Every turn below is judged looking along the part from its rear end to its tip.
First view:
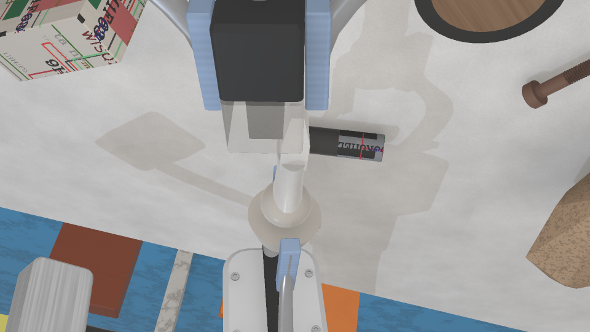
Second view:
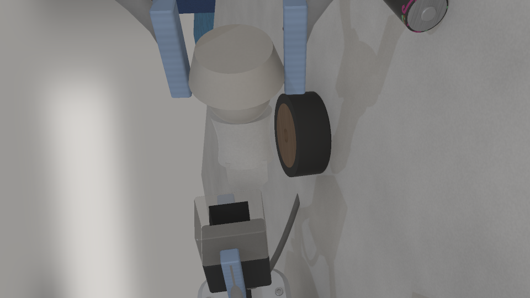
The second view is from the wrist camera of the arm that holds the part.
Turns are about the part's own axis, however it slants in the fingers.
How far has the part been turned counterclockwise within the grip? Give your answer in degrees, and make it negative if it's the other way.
4.1
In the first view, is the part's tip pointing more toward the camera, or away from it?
toward
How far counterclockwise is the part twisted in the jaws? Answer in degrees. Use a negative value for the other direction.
4.1
